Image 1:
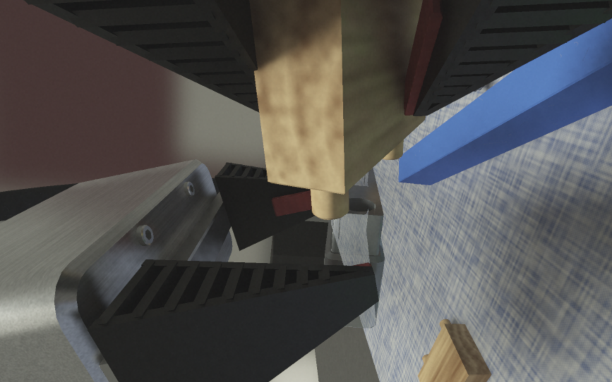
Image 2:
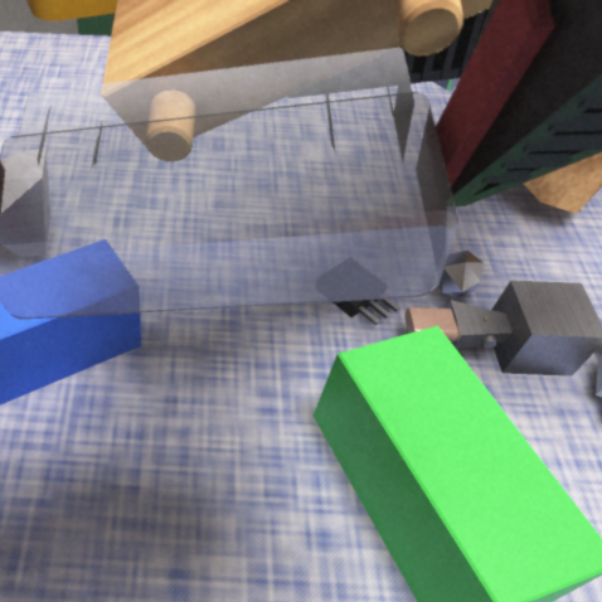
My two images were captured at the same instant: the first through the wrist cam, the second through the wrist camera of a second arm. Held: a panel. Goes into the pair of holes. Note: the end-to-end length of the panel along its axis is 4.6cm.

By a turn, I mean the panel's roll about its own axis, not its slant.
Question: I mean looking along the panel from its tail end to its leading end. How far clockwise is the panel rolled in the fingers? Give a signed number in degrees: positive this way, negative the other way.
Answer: 23
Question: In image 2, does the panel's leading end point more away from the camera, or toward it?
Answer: Toward
